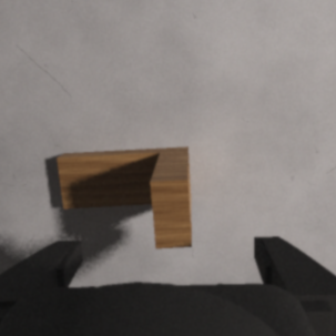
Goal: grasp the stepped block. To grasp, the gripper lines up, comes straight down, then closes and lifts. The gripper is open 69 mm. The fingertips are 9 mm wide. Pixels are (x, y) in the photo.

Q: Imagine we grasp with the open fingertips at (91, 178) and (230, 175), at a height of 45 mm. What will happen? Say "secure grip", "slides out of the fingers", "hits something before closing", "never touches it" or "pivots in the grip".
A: secure grip
